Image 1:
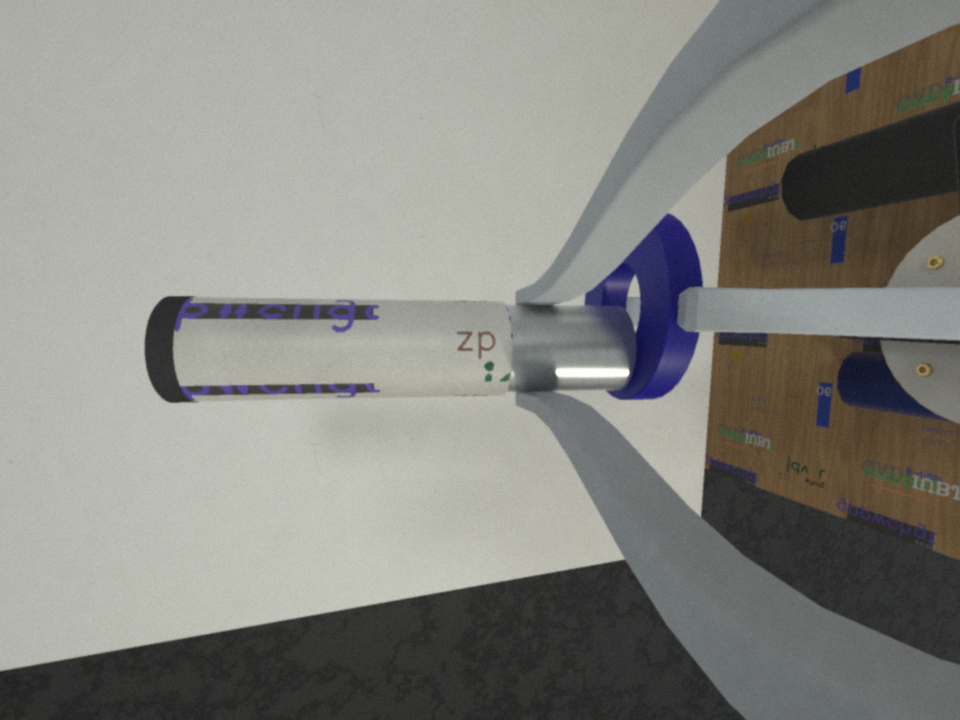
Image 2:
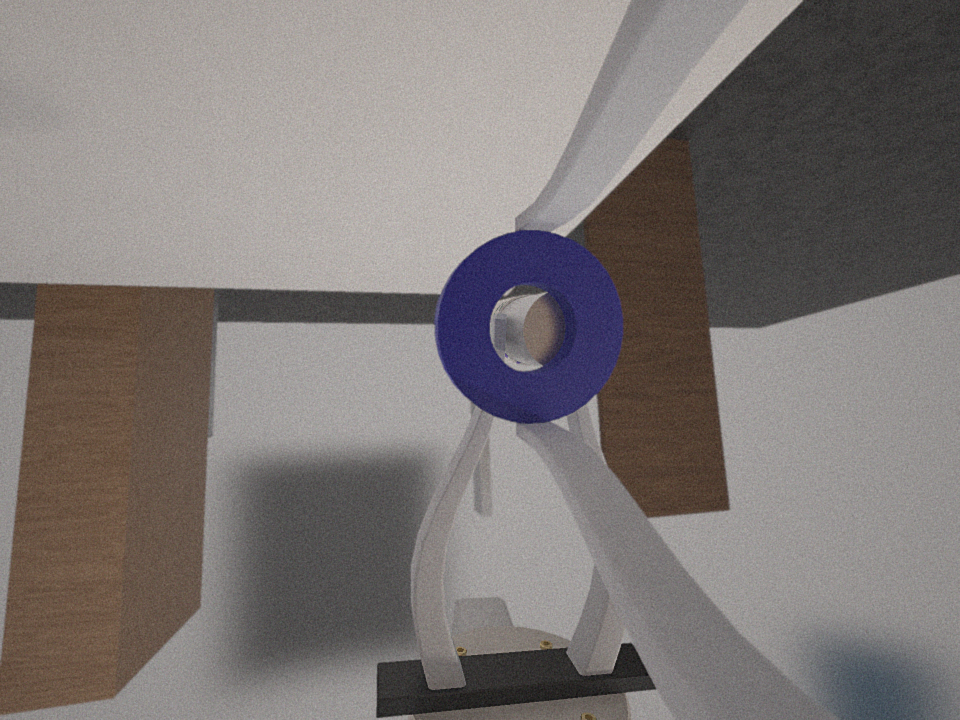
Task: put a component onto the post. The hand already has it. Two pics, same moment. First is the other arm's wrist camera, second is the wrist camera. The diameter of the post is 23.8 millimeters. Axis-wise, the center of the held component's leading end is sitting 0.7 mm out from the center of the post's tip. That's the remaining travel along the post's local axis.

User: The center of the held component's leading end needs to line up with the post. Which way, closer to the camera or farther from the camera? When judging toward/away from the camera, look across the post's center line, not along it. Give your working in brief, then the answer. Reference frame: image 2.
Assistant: Image 2: leading end at [525, 328], post at [562, 330]
Image 1: leading end at [618, 307], post at [616, 348]
Let g be the gap along the axis, d the offset away from image 2's camera, and s the offset downward in image 2
s ≈ -0.6 mm
In image 2 it looks -10.5 mm out along the axis: 0.37 g + 0.93 d + 0.01 s = -10.5
In image 1 it looks 0.7 mm out along the axis: 0.9 g - 0.03 d + 0.43 s = 0.7
Solving: g = 0.7 mm, d = -11.6 mm
So: Farther
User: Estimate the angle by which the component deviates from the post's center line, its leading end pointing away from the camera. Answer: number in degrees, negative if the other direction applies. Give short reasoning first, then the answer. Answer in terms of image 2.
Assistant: If it were straight, the component would be seen about 17° from end-on
It's seen about 17° from end-on
Its back end leans 17 - 17 = 0°
So: 0
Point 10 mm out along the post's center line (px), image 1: [648, 348]
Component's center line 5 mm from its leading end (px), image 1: [635, 307]
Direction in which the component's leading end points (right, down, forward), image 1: [-0.99, 0.01, -0.16]
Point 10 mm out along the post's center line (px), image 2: [575, 330]
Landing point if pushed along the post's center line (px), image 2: [524, 328]
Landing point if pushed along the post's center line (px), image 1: [616, 307]
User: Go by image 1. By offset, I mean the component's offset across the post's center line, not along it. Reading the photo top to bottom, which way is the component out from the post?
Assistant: Toward the top
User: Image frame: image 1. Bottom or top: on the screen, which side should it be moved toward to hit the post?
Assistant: bottom
